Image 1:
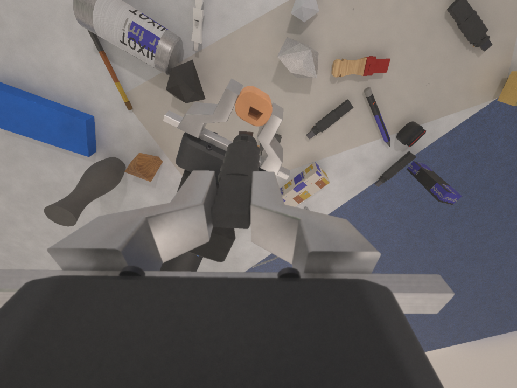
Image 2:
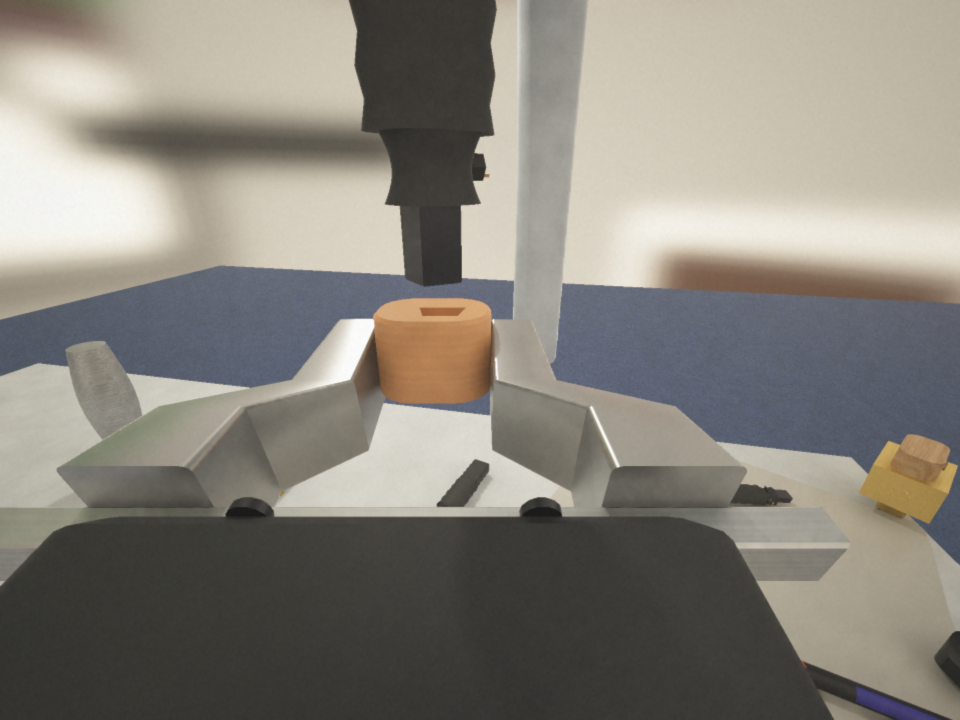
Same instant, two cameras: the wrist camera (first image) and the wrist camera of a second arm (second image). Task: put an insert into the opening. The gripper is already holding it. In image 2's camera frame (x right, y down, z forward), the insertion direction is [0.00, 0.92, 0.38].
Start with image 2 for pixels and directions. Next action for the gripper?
Swing the insert's rear end 2.4° farther from the camera, pivoting on its tip. Turn it 24.9° clockwise, as seen from its rear end. Shift the insert 0.6 mm right and 12.7 mm farther from the camera. Then slide it straight in.
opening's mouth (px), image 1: (254, 114)
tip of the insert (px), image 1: (246, 135)
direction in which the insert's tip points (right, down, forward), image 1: [0.03, -0.62, 0.78]
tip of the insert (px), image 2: (437, 280)
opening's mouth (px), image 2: (441, 311)
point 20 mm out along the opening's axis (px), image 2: (437, 208)
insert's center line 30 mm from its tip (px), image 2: (428, 63)
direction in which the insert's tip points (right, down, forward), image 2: [0.00, 0.91, 0.42]
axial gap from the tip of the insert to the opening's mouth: 8.9 mm
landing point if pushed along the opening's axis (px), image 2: (439, 331)
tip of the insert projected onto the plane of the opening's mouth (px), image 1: (247, 130)
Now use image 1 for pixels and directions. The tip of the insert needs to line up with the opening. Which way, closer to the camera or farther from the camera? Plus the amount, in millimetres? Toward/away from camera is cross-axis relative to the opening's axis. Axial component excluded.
closer, 12.3 mm
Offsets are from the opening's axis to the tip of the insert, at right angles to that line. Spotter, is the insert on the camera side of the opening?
No
